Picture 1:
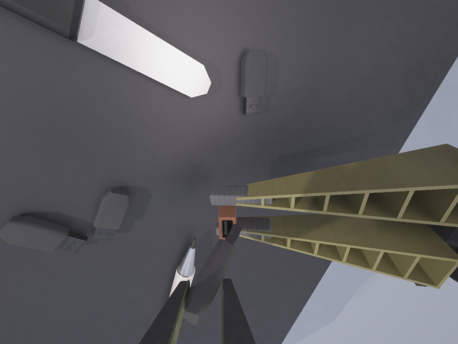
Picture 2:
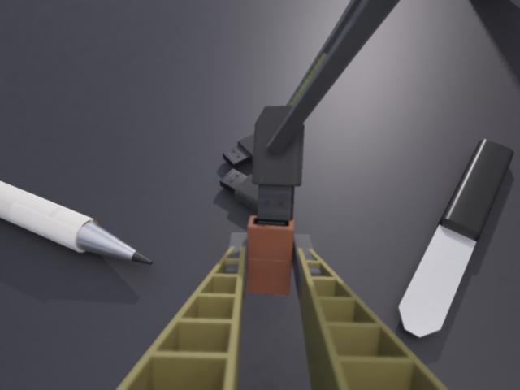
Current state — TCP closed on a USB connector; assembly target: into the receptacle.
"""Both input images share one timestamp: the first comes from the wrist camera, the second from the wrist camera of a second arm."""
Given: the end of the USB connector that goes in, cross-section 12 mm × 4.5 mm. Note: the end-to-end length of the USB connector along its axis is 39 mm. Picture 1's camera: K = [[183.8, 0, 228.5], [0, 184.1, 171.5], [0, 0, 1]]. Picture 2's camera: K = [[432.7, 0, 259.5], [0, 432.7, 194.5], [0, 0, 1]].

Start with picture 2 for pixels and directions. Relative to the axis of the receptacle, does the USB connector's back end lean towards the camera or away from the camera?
away
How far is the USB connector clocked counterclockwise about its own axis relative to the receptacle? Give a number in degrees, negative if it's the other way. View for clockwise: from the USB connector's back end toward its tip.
-14
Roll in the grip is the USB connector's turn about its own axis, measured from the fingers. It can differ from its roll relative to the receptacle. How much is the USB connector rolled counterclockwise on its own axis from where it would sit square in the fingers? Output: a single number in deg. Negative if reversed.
-14
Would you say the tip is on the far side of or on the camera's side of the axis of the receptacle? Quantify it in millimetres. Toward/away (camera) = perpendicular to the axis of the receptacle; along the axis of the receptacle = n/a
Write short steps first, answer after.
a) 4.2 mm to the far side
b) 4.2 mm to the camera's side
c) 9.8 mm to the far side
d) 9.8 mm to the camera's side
Picture 2: tip at [274, 219], receptacle at [271, 222]
Picture 1: tip at [235, 232], receptacle at [227, 229]
Let g be the gap along the axis, d the offset away from picture 2's camera, and s the offset to the right in picture 2
s ≈ 1.2 mm
In picture 2 it looks 0.8 mm out along the axis: 0.88 g + 0.47 d = 0.8
In picture 1 it looks 4.1 mm across the axis (right is positive): -1.0 d - 0.07 s = 4.1
Solving: g = 3.1 mm, d = -4.2 mm
Answer: b
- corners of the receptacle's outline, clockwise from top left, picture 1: [222, 220], [232, 220], [232, 237], [222, 237]
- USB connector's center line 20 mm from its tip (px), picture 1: [216, 267]
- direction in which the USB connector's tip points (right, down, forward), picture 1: [0.42, -0.47, 0.78]
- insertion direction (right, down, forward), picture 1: [0.01, -0.51, 0.86]
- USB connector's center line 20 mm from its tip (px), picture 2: [277, 162]
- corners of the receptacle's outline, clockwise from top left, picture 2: [254, 217], [289, 219], [288, 226], [253, 224]
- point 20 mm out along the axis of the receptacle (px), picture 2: [273, 170]
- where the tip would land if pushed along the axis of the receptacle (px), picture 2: [274, 227]
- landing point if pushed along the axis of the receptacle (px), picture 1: [235, 227]
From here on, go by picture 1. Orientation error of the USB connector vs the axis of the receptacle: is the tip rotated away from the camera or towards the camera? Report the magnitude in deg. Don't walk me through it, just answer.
0°
